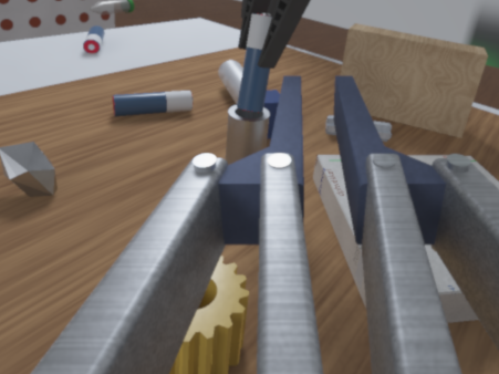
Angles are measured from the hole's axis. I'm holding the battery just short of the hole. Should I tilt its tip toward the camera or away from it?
Away from the camera.
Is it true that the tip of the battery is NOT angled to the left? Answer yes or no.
no
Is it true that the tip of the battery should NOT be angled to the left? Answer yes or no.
yes
